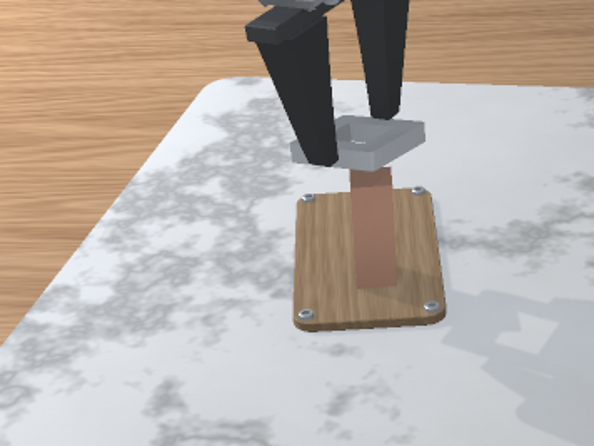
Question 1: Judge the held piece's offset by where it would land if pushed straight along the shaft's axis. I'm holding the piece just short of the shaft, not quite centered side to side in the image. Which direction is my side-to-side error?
Leftward.
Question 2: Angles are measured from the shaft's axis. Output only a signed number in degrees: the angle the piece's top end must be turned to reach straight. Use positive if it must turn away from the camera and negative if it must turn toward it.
-8
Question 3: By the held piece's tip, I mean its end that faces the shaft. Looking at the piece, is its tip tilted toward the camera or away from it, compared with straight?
toward
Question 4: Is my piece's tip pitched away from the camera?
No.
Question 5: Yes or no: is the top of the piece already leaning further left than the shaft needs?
yes
